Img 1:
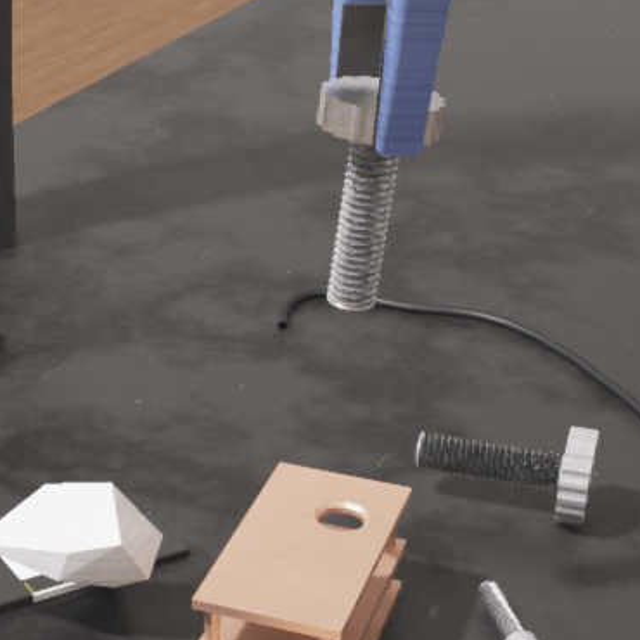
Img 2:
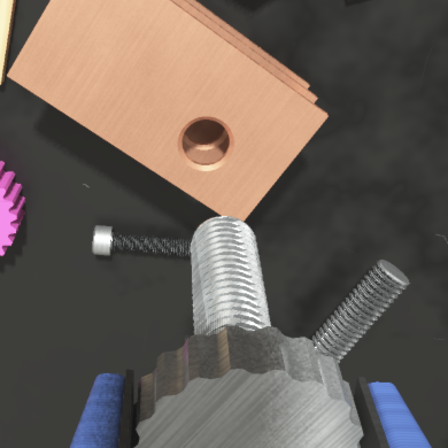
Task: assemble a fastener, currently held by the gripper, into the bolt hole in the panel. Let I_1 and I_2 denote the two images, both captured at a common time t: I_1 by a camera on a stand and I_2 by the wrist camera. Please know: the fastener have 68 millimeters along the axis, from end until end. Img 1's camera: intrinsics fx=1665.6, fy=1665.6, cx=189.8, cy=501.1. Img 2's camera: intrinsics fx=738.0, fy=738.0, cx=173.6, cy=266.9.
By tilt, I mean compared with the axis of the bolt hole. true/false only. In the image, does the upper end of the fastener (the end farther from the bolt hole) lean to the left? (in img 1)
false

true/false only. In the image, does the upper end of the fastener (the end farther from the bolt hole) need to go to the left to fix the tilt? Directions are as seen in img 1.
true

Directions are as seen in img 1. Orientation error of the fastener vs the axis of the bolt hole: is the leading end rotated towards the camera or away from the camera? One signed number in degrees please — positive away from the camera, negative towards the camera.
-2

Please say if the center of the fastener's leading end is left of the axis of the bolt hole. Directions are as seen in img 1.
Yes

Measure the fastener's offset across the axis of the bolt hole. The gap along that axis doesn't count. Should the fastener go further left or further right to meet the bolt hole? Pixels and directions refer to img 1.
right

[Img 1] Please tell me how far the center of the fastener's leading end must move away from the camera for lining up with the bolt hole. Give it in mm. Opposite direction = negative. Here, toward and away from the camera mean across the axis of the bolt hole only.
-1
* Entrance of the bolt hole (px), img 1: (341, 516)
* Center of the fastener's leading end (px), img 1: (350, 302)
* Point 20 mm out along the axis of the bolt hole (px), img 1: (345, 466)
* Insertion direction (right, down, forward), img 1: [-0.02, 0.85, 0.52]
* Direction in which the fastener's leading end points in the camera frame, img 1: [-0.10, 0.87, 0.49]
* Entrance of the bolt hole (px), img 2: (205, 144)
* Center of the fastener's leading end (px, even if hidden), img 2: (223, 242)
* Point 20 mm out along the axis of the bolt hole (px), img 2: (207, 164)
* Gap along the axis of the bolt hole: 81 mm
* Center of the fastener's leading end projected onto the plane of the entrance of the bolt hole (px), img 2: (210, 137)
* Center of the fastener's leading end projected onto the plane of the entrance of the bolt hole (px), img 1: (334, 514)
